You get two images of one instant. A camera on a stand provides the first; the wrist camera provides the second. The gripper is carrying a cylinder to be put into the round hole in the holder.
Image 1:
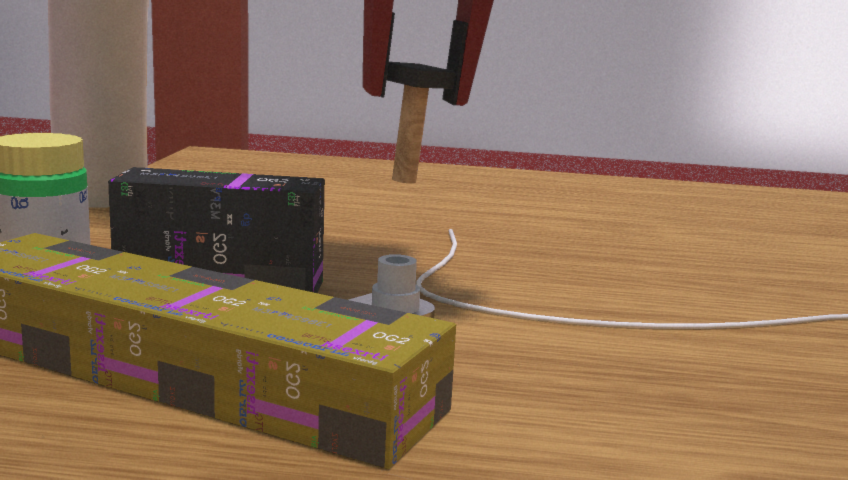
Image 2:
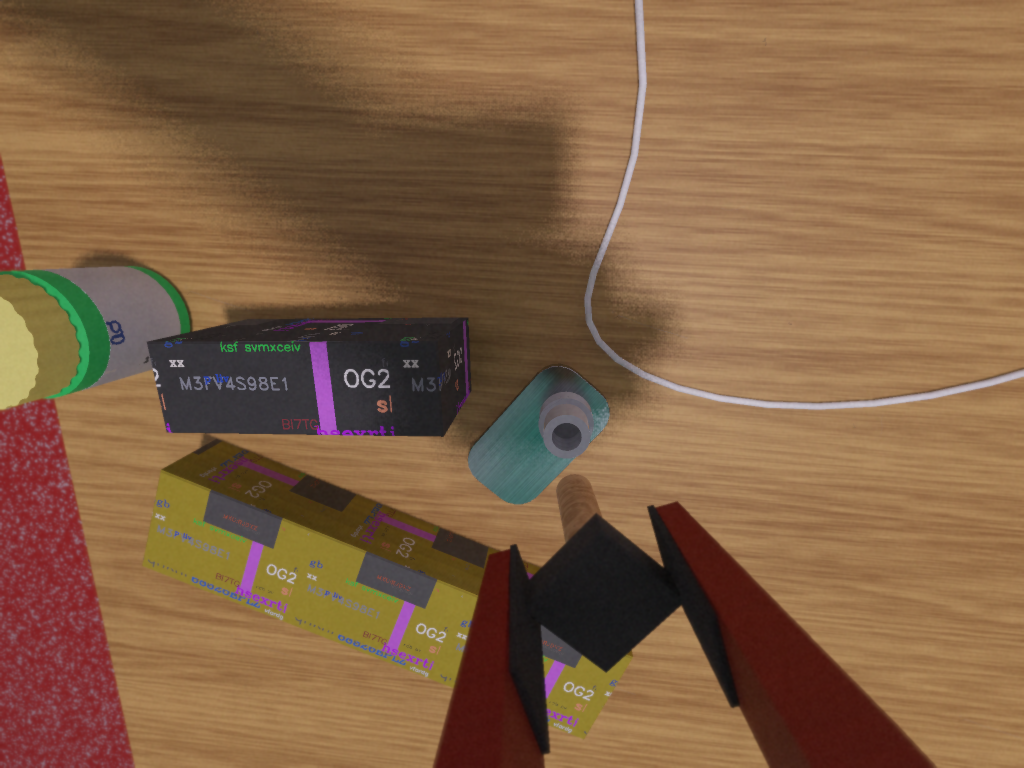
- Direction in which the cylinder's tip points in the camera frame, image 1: [-0.14, 0.96, 0.26]
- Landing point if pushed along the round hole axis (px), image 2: (570, 442)
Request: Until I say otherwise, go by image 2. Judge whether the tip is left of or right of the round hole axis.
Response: Right
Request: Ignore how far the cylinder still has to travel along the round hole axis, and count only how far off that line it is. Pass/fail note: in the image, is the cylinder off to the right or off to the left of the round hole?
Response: Off to the right
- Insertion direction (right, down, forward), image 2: [0.09, -0.27, 0.96]
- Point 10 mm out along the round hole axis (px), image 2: (567, 448)
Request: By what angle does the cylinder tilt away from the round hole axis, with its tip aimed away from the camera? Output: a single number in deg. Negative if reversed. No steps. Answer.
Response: 1
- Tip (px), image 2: (574, 490)
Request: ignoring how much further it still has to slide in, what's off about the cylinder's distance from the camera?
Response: it's too far
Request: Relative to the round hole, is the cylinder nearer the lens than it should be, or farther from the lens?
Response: Farther
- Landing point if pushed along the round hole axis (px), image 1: (400, 261)
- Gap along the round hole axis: 33.3 mm
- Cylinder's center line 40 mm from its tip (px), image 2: (600, 589)
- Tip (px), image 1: (404, 180)
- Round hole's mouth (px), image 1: (397, 260)
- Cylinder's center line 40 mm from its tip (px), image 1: (417, 78)
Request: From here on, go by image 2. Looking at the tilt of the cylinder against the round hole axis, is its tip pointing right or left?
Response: Left
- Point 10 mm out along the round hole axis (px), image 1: (398, 236)
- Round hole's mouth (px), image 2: (566, 437)
